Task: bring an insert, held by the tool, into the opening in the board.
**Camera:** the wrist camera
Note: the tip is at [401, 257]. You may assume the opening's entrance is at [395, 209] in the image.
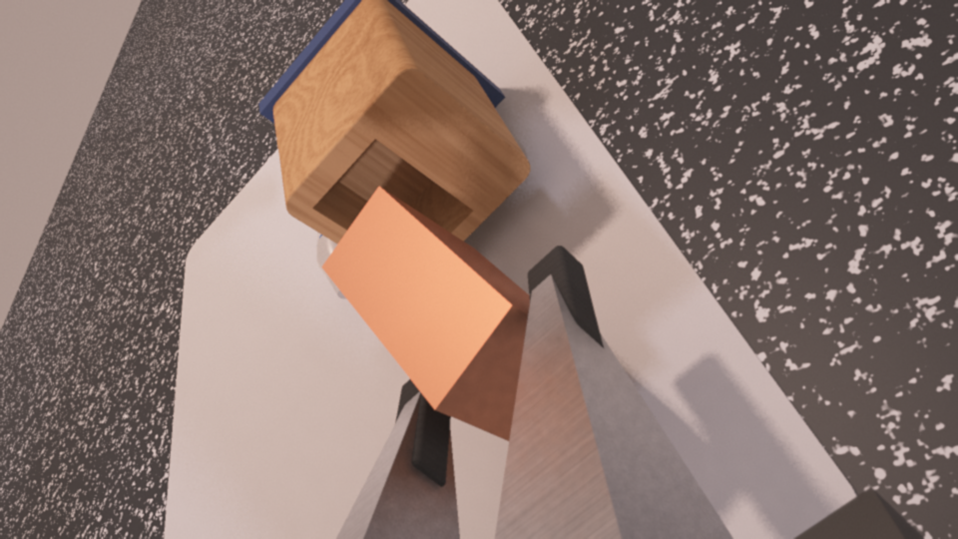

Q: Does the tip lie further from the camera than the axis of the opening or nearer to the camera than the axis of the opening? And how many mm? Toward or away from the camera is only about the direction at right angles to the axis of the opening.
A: Nearer, 1.9 mm
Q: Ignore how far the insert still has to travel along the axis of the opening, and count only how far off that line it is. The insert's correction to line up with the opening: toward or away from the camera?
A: Away
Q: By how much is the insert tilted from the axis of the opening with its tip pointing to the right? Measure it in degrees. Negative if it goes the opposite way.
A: -15.7
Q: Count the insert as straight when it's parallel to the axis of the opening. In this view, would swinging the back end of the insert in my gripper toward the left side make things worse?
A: No
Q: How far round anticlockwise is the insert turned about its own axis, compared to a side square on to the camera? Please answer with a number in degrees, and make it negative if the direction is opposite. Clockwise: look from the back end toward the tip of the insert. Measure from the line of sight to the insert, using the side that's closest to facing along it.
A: +12.0
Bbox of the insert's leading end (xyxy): [321, 186, 474, 320]
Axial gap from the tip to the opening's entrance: 23.8 mm
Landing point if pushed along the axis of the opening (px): [385, 206]
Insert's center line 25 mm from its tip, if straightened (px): [422, 322]
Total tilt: 16.0°
